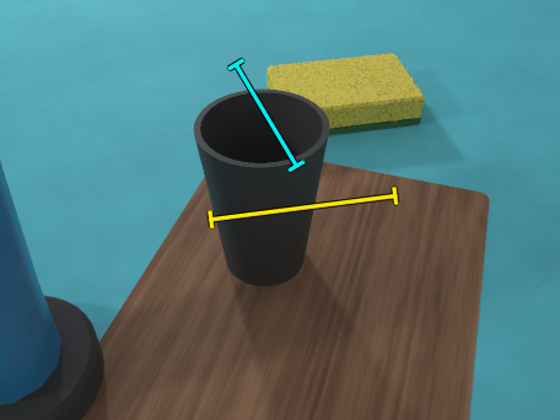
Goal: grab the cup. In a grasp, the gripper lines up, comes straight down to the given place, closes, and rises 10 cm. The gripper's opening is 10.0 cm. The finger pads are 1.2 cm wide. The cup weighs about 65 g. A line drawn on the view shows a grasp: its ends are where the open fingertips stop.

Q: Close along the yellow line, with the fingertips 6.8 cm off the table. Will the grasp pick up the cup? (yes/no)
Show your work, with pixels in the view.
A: Open fingertips: [211, 219] and [395, 195]
Way in: clear.
The fingers overlap it by 3.3 cm from their tips.
They meet a corner or a slope.
That's too steep for friction to hold.
Answer: no
